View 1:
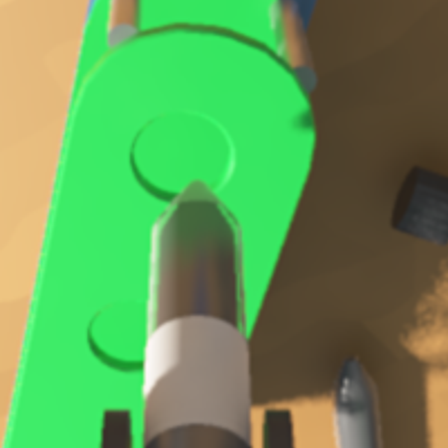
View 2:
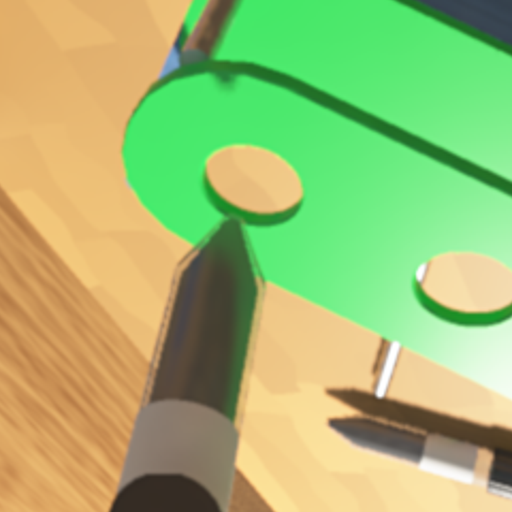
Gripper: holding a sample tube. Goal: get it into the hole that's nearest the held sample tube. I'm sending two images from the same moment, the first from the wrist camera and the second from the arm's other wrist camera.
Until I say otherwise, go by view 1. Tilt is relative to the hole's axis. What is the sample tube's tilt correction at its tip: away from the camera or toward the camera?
The tip needs 6° away from the camera.
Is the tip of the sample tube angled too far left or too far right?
Too far right
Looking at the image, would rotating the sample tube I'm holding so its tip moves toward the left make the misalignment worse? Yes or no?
No
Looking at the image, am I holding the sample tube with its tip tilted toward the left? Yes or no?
No
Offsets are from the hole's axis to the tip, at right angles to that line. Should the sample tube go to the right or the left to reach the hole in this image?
The left
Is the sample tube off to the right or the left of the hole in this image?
The right
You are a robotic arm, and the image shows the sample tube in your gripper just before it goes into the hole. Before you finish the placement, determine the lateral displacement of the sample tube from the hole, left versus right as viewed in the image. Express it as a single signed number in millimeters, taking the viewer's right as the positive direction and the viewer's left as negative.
+2.1 mm
